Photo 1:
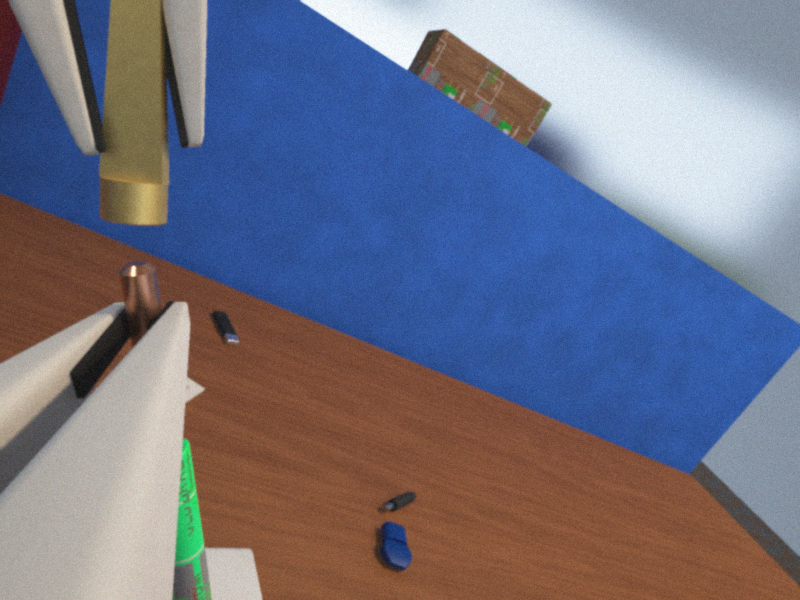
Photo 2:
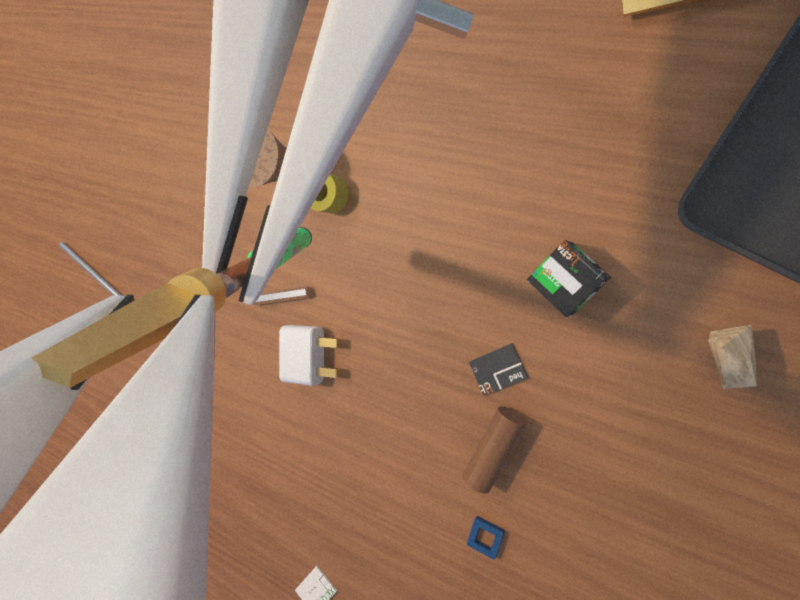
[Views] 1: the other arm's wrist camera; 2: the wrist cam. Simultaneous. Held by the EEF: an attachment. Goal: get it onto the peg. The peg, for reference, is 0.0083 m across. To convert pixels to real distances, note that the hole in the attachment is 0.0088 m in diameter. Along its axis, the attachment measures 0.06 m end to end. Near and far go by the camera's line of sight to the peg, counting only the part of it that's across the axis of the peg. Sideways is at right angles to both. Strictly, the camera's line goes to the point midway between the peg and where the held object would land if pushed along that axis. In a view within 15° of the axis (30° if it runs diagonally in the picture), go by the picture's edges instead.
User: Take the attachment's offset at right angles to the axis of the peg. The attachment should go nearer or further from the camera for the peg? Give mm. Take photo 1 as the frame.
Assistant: Further, 1.1 mm.
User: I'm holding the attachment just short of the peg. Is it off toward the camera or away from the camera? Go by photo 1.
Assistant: It's off toward the camera.
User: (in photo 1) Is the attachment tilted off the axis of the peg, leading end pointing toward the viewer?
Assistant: yes
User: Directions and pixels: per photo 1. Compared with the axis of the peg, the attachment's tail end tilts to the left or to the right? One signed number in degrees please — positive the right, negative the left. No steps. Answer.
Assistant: 9
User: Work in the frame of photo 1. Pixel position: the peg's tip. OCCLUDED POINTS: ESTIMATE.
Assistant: [136, 263]
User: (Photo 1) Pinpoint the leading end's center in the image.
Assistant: [134, 220]
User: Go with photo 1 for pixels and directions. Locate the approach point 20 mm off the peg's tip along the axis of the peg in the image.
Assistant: [122, 182]
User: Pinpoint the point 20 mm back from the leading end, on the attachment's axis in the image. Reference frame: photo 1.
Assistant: [136, 134]
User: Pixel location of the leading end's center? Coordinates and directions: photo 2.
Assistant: [204, 290]
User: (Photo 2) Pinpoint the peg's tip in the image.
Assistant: [219, 287]
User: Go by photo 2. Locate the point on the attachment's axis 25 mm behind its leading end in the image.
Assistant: [155, 316]
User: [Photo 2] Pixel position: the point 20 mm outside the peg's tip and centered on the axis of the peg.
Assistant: [197, 300]
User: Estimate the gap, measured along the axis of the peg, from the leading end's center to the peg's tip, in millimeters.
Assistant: 11.0
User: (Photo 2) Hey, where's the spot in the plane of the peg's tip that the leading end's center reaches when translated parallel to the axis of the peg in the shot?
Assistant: [215, 284]
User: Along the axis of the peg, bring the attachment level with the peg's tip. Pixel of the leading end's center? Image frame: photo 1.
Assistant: [141, 264]
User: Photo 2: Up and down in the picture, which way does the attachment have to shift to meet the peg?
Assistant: Down
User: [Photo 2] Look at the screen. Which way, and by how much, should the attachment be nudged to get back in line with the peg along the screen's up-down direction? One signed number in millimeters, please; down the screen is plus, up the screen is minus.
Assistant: +1.5 mm
